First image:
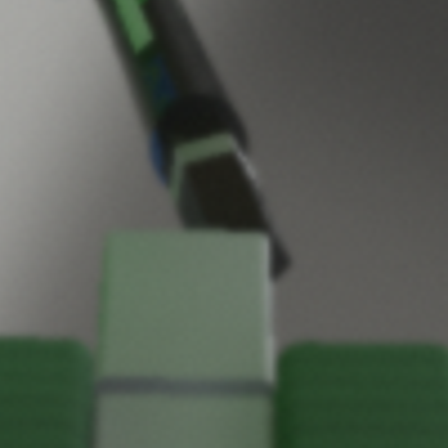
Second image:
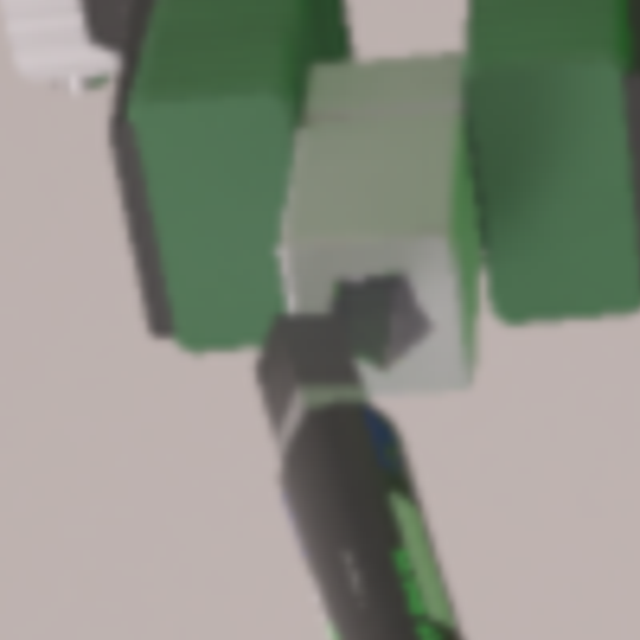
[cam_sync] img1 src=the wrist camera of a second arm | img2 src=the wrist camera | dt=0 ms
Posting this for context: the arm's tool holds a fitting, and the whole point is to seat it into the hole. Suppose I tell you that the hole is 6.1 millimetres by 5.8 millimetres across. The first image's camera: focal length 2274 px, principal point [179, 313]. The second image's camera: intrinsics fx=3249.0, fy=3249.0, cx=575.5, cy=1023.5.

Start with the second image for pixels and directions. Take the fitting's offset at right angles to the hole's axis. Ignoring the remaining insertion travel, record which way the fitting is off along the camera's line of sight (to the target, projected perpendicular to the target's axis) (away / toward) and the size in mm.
Away, 0.7 mm
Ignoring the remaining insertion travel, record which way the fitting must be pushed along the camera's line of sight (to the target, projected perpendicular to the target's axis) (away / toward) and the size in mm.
Toward, 0.7 mm
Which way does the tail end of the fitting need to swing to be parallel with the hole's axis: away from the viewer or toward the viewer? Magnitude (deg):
Away, 4°
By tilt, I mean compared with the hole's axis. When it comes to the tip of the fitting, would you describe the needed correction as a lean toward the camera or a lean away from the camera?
Toward
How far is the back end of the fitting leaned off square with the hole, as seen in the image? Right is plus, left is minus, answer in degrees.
12°
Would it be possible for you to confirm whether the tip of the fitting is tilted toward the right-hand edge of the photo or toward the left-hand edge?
It is tilted toward the left-hand edge.
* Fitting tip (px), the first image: [247, 264]
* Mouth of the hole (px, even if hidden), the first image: [185, 297]
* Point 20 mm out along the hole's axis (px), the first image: [188, 134]
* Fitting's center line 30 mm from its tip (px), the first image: [154, 39]
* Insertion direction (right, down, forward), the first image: [-0.01, 0.56, -0.83]
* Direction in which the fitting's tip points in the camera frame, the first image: [0.20, 0.56, -0.80]
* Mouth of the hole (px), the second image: [377, 319]
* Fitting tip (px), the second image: [304, 350]
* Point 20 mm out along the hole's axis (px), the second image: [357, 505]
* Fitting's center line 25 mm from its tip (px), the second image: [377, 575]
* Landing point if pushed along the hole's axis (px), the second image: [309, 321]
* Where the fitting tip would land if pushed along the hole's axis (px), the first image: [248, 295]
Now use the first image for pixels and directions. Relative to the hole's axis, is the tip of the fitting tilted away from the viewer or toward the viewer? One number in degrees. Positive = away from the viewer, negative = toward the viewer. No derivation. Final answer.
1
